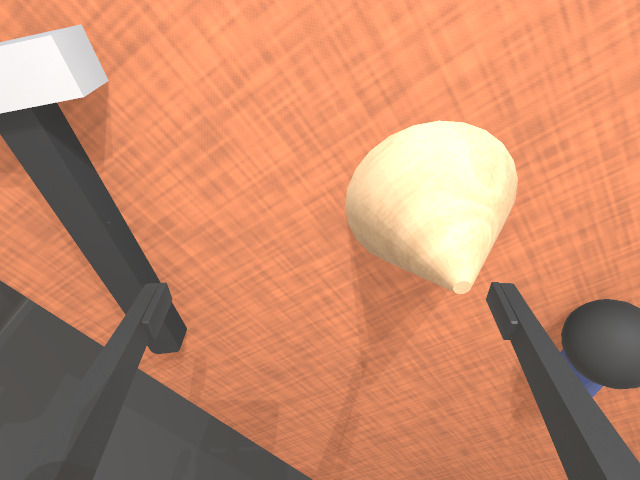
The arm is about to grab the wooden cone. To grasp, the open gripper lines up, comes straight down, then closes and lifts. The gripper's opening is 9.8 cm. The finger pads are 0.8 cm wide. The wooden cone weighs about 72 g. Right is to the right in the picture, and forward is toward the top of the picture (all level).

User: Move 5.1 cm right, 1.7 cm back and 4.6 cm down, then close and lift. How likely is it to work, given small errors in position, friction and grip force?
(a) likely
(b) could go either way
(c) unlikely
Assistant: b

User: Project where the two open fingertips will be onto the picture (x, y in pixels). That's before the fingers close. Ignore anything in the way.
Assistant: [333, 244] and [565, 243]

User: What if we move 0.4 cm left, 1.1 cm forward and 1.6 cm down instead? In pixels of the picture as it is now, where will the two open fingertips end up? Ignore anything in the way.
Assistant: [164, 233] and [466, 232]

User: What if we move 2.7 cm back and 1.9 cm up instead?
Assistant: [170, 396] and [485, 398]

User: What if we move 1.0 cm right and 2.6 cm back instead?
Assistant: [214, 343] and [496, 344]

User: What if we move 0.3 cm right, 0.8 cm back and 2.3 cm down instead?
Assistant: [203, 262] and [470, 261]

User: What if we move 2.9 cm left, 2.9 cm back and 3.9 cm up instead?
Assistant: [47, 462] and [401, 465]

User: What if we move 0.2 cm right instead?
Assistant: [176, 290] and [493, 290]
